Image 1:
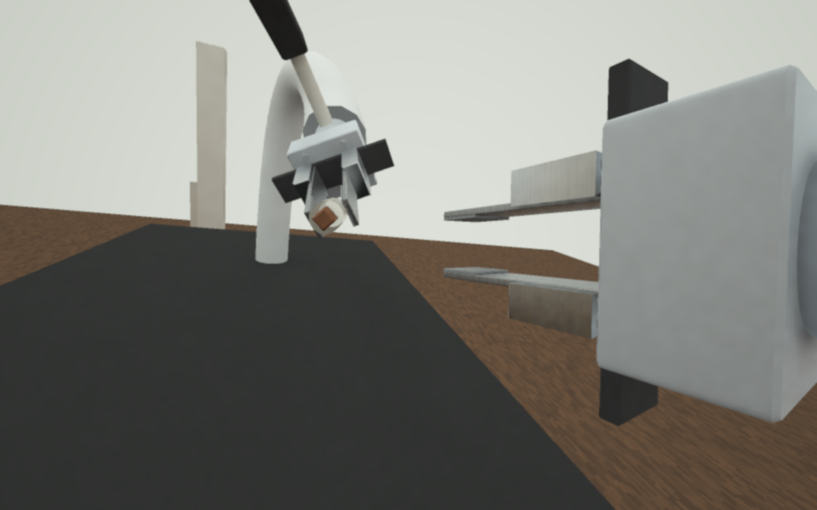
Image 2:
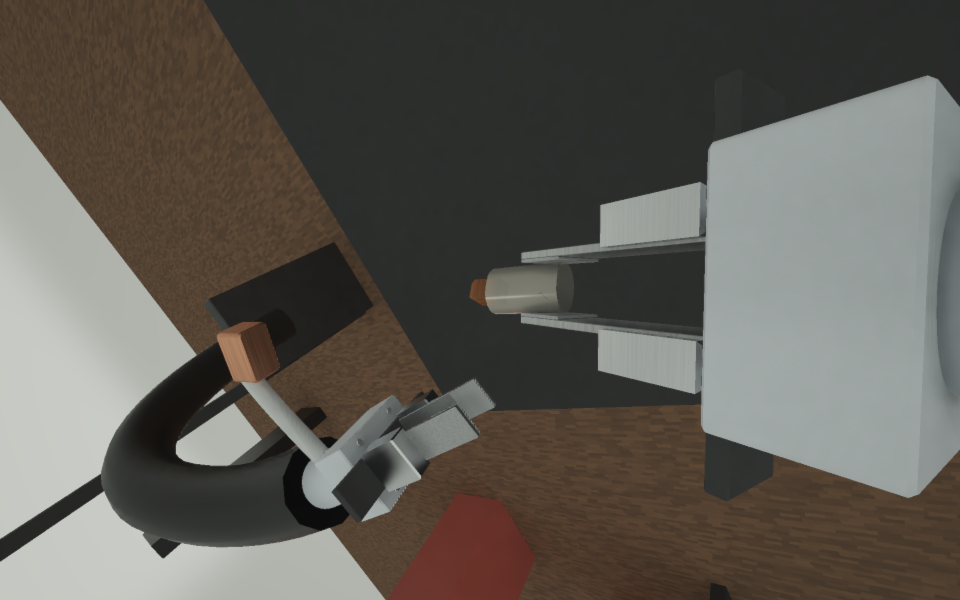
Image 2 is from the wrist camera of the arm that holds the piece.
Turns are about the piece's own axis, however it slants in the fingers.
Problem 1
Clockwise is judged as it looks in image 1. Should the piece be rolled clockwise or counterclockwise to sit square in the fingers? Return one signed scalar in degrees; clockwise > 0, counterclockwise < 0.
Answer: 22

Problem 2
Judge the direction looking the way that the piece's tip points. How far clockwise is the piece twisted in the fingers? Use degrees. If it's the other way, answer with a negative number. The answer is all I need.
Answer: 22
